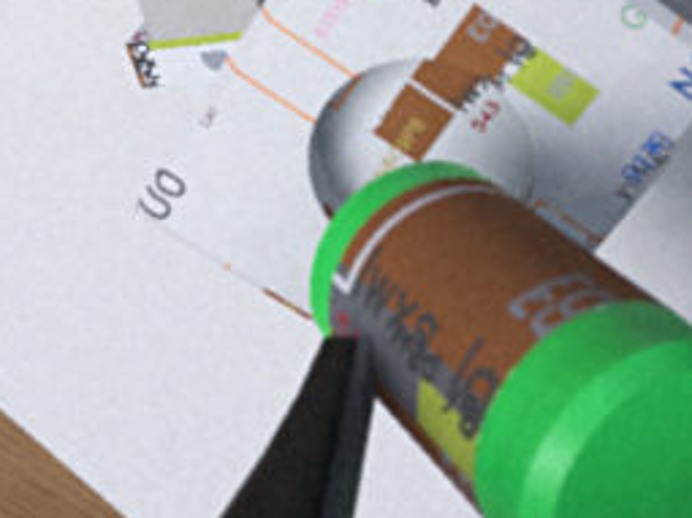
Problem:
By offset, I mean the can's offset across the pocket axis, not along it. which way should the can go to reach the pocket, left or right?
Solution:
left

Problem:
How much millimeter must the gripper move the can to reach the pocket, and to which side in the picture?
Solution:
1.0 mm to the left

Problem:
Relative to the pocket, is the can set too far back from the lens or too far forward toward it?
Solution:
Too far back from the lens, 4.5 mm.

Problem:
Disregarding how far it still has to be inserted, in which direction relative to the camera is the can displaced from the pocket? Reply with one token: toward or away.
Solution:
away

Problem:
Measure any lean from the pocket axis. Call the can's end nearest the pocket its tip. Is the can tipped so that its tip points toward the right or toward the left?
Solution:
Its tip points toward the left.

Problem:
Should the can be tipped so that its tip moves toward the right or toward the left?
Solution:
Its tip should move toward the right.

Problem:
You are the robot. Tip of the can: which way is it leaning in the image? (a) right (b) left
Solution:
b
